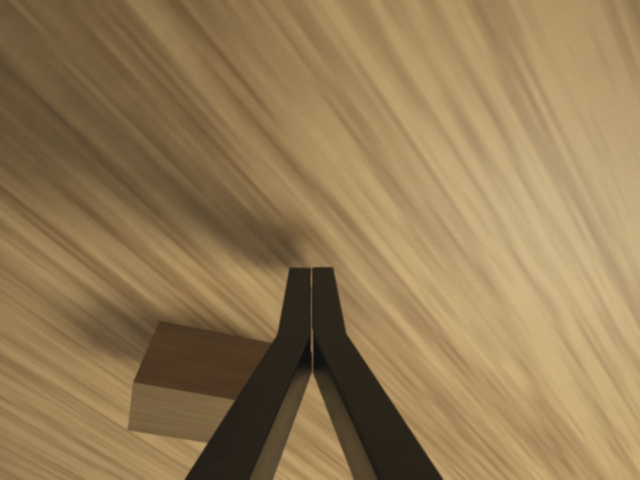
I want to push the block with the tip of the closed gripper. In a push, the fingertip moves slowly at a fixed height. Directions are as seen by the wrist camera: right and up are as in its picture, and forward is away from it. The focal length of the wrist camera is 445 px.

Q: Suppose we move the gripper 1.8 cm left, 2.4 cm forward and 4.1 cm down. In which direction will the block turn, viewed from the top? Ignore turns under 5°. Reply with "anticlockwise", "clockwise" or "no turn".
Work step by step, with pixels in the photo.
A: The push goes from (311, 287) to (263, 390).
In the photo, it goes mostly down.
The center of mass is at (210, 385). Projected to the push's height, it's at (211, 380).
The push's line passes right of the center of mass.
Pushing down, right of the center of mass, turns it clockwise.
Answer: clockwise
